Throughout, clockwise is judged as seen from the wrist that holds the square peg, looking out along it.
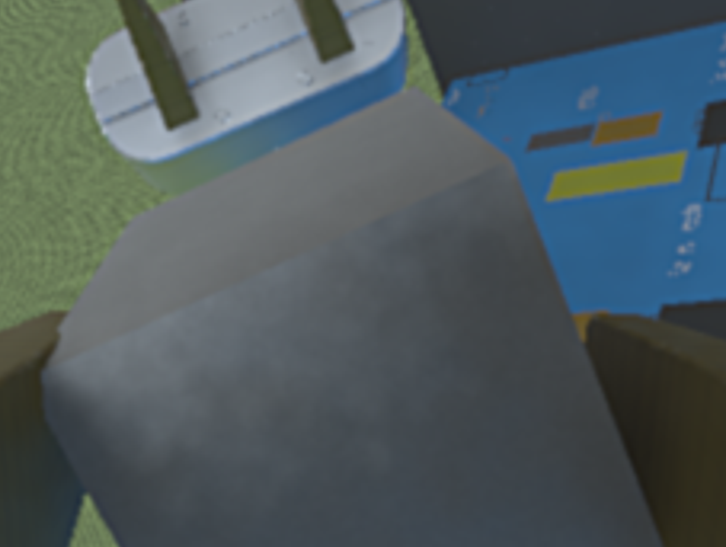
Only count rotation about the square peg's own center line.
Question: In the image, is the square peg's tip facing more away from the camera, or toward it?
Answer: away
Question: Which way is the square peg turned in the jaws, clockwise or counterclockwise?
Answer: counterclockwise
